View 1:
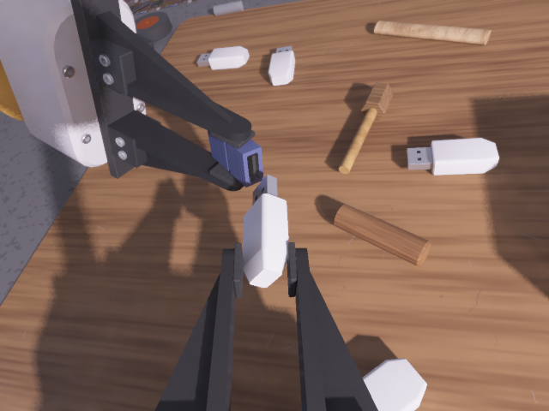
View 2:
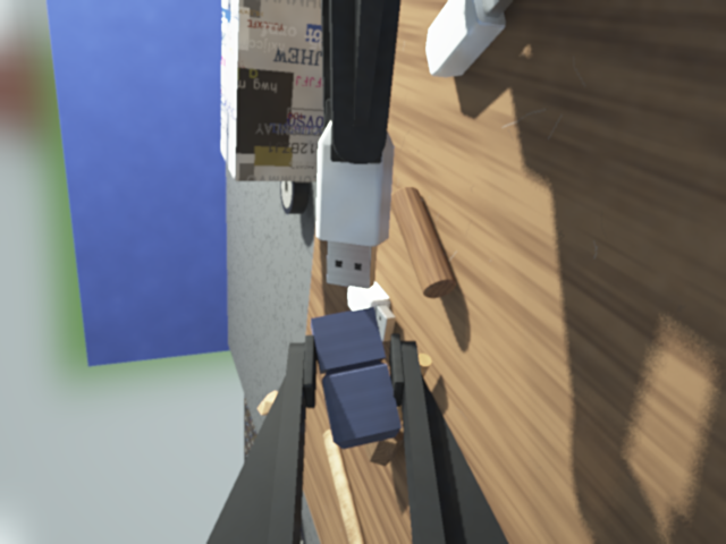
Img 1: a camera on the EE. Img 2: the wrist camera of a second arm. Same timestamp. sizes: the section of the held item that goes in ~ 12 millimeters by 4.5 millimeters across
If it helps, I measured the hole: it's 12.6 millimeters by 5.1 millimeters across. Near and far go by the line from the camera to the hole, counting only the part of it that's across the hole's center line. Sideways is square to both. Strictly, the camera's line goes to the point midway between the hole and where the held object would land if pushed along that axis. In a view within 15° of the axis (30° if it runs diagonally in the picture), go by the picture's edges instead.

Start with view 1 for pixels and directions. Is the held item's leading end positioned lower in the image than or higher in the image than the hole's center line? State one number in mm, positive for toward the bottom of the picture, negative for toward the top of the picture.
2.5
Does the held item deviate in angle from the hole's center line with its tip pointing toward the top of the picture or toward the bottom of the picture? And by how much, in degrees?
Up, 33°
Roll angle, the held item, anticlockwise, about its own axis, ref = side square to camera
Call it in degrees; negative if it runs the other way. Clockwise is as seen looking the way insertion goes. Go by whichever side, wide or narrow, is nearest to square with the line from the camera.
-29
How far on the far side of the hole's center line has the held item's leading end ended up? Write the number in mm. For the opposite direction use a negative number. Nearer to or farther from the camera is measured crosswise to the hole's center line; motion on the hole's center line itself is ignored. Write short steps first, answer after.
View 1: tip at (264, 185), hole at (253, 167)
View 2: tip at (350, 284), hole at (341, 316)
Let g be the gap along the axis, d the offset away from view 1's camera, and s the offset downward in view 1
s ≈ 2.5 mm
In view 1 it looks 7.6 mm out along the axis: 0.7 g + 0.72 d - 0.01 s = 7.6
In view 2 it looks 7.6 mm out along the axis: 0.98 g - 0.13 d + 0.15 s = 7.6
Solving: g = 7.8 mm, d = 3.0 mm
So: 3.0
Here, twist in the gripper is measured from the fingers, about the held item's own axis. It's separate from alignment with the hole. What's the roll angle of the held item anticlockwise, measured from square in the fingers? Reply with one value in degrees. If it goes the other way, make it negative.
-29
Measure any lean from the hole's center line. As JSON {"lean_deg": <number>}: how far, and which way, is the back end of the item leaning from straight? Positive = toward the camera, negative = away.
{"lean_deg": 12}
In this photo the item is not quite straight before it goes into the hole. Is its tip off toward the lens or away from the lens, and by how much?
Away from the lens, 12°
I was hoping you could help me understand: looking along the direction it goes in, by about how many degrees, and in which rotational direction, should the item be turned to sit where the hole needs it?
30° counterclockwise
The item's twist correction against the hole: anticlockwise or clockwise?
The twist correction is anticlockwise.
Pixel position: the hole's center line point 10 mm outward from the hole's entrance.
(267, 179)
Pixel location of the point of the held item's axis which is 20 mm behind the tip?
(264, 225)
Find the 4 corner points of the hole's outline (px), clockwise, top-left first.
(246, 156), (257, 152), (260, 178), (249, 182)
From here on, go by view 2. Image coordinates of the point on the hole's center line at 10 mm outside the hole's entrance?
(334, 279)
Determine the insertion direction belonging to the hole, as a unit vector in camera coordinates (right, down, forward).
[0.21, 0.94, -0.28]
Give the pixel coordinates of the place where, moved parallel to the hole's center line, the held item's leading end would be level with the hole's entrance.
(356, 312)
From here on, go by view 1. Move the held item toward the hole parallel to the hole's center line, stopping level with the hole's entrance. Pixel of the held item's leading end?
(253, 176)
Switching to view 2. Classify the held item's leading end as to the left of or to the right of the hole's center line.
Right
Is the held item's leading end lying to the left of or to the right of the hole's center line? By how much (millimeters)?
Right, 4.0 mm
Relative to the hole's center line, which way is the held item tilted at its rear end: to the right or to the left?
Right
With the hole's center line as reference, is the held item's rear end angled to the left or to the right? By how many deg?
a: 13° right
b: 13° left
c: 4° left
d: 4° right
a
